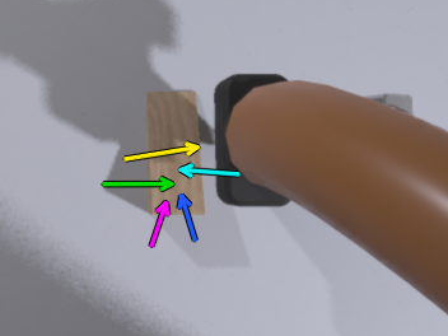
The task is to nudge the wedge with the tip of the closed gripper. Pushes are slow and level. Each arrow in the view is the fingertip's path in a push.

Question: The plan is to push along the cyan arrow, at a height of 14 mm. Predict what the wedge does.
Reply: It slides along with almost no turn.
